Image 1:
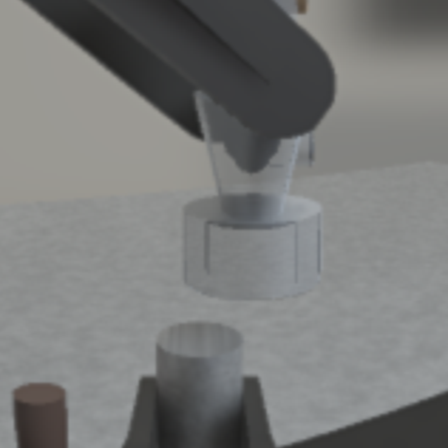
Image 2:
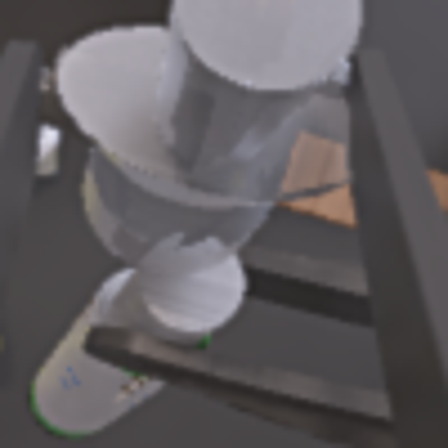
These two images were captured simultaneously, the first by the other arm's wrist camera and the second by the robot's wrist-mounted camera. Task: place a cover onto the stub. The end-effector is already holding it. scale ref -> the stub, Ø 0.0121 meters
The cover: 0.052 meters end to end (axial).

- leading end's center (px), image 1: (251, 279)
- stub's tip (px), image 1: (199, 338)
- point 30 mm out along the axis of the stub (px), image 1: (199, 128)
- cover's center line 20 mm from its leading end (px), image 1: (251, 142)
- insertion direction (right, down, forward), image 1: [0.00, 1.00, 0.04]
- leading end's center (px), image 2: (172, 193)
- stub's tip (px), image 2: (191, 281)
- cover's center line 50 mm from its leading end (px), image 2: (264, 14)
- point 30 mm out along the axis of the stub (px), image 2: (256, 214)
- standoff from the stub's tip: 6.8 mm
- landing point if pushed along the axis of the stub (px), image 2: (161, 209)
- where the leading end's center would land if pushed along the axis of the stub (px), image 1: (251, 322)
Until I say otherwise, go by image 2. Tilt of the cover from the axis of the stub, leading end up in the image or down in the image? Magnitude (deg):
0°
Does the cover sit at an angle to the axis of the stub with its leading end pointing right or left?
right
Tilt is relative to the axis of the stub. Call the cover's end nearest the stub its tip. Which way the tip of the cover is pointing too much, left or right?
It points too much to the right.
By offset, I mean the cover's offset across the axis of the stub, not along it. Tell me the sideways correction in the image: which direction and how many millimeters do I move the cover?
Right, 3.6 mm
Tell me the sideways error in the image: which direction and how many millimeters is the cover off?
Left, 3.6 mm
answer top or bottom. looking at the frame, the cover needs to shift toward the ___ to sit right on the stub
bottom
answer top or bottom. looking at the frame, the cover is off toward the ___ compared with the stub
top
